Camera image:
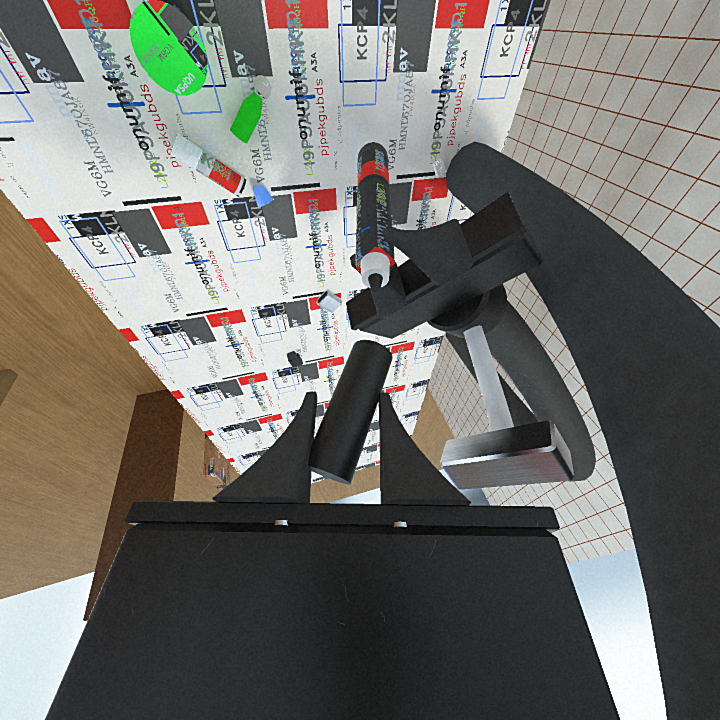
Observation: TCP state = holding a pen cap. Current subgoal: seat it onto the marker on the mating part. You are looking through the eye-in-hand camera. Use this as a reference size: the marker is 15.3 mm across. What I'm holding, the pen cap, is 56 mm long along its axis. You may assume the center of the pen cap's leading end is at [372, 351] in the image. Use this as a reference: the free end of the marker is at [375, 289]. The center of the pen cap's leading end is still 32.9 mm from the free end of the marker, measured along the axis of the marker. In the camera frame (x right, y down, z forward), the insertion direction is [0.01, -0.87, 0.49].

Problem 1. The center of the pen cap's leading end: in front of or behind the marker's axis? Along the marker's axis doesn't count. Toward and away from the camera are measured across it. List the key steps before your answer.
Leading end at [372, 351], marker at [375, 289]
Gap along the axis ≈ 32.9 mm
Pushed straight on, it lands at [372, 296]
Its miss has a component of 7.2 px away from the viewer
Scale that way ≈ 1.38 px/mm
Offset = 7.2 / 1.38 = 5.2 mm
Final answer: Behind
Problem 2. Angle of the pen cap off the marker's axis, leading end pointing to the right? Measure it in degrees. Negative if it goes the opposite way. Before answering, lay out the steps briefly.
Leading end at [372, 351]
50 mm back along its center line: [332, 459]
If it were straight, that would be at [374, 467]
The difference has a component of 42.1 px to the left
At about 2.68 px/mm, that's 42.1 / 2.68 = 15.7 mm
Its rear end leans asin(15.7 / 50) = 18° that way, so its leading end points to the right
Final answer: 18
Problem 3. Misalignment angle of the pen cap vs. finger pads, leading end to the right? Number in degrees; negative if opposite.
18
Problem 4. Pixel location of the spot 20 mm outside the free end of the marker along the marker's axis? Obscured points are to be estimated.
[376, 322]
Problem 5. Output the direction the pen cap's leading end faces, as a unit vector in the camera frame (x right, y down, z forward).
[0.33, -0.83, 0.46]
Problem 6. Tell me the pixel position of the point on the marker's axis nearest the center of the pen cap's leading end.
[376, 345]
